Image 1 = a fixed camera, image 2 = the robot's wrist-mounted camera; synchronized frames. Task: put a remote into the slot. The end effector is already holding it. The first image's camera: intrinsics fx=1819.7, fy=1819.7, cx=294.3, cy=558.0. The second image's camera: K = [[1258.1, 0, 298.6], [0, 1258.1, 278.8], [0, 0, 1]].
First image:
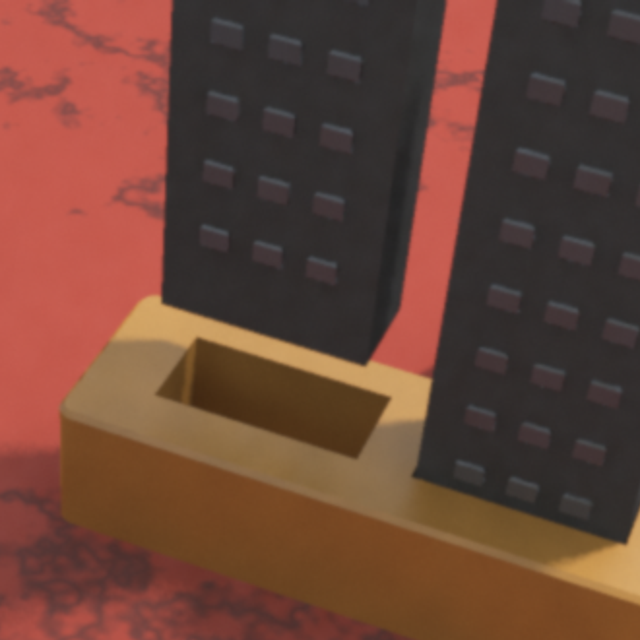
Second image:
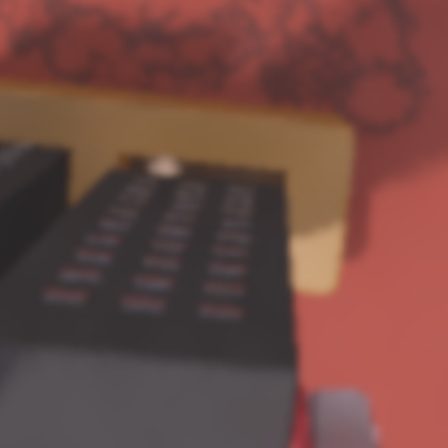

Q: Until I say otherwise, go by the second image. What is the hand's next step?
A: It's lined up and straight, so slide it straight in.
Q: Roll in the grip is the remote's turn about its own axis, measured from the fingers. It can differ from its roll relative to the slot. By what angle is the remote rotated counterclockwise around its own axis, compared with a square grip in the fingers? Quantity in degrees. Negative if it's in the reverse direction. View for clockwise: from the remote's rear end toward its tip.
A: -5
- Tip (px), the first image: (281, 309)
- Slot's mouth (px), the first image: (274, 396)
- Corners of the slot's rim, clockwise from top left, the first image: (196, 336), (392, 397), (356, 459), (154, 395)
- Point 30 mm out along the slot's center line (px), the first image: (287, 255)
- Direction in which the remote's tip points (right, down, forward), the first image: [-0.08, 0.71, 0.70]
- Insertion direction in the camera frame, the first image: [-0.08, 0.71, 0.70]
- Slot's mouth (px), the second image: (199, 202)
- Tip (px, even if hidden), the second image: (194, 217)
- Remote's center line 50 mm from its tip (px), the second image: (176, 267)
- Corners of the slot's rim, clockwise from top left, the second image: (117, 152), (288, 170), (279, 252), (110, 234)
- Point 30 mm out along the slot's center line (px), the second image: (190, 226)
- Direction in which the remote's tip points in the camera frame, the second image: [-0.02, -0.22, 0.98]
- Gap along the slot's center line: 18.9 mm
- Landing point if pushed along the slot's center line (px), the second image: (200, 202)
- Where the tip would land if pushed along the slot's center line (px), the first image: (273, 395)
